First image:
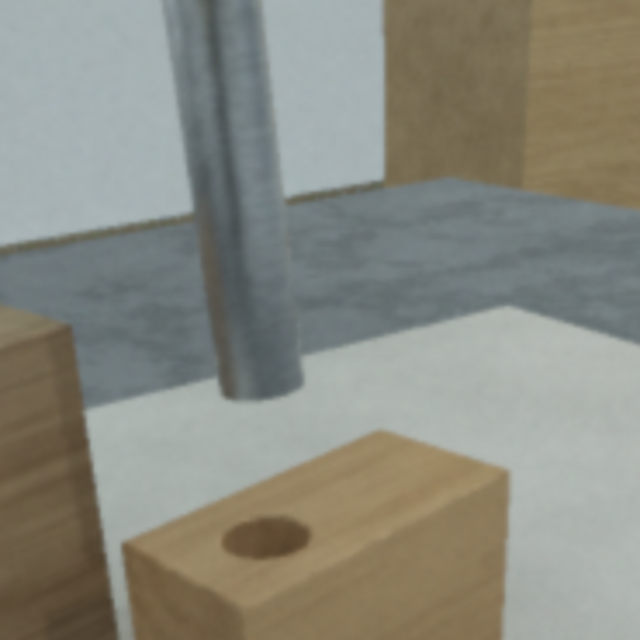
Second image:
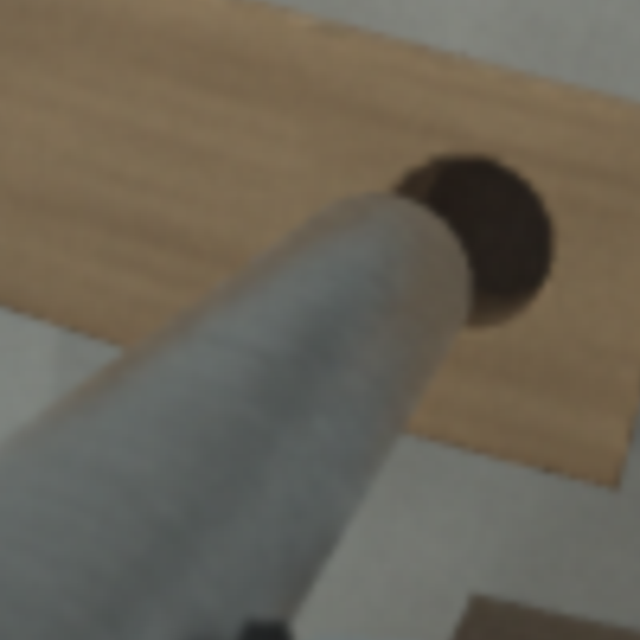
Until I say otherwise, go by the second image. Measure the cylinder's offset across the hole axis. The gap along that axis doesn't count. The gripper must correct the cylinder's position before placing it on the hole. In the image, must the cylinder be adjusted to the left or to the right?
To the right
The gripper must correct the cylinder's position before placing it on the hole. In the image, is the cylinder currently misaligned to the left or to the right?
To the left
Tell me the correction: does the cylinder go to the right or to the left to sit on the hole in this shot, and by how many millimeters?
To the right, 3.1 millimeters
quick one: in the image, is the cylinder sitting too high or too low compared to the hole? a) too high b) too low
b
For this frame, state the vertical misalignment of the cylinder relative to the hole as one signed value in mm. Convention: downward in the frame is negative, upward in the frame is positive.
-0.9 mm
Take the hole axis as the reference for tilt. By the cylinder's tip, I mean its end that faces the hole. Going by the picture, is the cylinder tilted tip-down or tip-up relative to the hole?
tip-up
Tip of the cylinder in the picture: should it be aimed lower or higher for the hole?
lower
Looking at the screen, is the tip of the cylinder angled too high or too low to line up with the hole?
Too high
